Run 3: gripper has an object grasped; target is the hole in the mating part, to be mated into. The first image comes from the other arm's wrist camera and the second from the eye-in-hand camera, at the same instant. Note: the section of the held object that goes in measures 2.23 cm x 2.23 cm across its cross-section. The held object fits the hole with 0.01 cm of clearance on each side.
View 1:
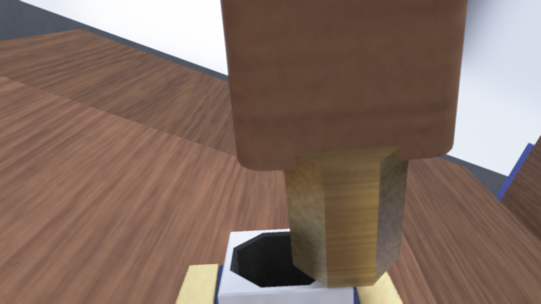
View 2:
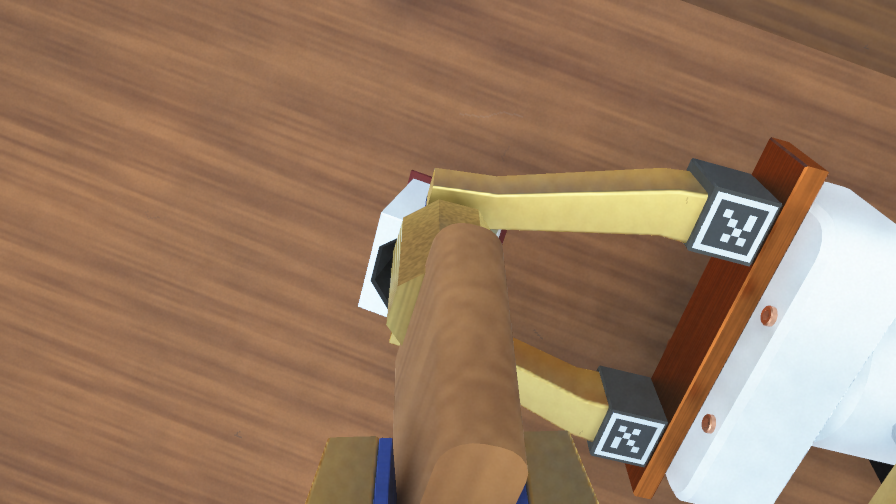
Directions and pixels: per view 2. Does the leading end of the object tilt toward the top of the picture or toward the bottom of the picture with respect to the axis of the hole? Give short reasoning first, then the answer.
Leading end at (444, 243)
50 mm back along its center line: (449, 384)
If it were straight, that would be at (374, 353)
The difference has a component of 28.3 px toward the bottom of the picture
At about 5.01 px/mm, that's 28.3 / 5.01 = 5.6 mm
Its rear end leans asin(5.6 / 50) = 6° that way, so its leading end points toward the top of the picture
=> Up
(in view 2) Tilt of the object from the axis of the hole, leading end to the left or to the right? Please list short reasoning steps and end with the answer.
Leading end at (444, 243)
50 mm back along its center line: (449, 384)
If it were straight, that would be at (374, 353)
The difference has a component of 71.2 px to the right
At about 5.68 px/mm, that's 71.2 / 5.68 = 12.5 mm
Its rear end leans asin(12.5 / 50) = 14° that way, so its leading end points to the left
=> Left
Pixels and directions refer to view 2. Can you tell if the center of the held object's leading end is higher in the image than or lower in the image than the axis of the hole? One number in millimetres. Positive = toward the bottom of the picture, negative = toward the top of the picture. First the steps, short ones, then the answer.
Leading end at (444, 243), hole at (420, 280)
Gap along the axis ≈ 3.1 mm
Pushed straight in, it lands at (448, 238)
Its miss has a component of 44.3 px toward the top of the picture
Scale that way ≈ 3.79 px/mm
Offset = 44.3 / 3.79 = 11.7 mm
=> -11.7
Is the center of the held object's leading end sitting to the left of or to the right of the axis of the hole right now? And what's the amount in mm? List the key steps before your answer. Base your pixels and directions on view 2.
Leading end at (444, 243), hole at (420, 280)
Gap along the axis ≈ 3.1 mm
Pushed straight in, it lands at (448, 238)
Its miss has a component of 28.6 px to the right
Scale that way ≈ 4.03 px/mm
Offset = 28.6 / 4.03 = 7.1 mm
=> Right, 7.1 mm
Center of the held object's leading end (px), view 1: (342, 248)
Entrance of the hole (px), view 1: (283, 255)
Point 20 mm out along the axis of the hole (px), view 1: (278, 174)
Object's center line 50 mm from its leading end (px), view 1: (341, 21)
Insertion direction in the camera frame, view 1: [0.06, 0.96, 0.29]
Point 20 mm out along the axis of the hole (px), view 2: (395, 318)
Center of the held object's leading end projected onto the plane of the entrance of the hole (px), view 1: (343, 261)
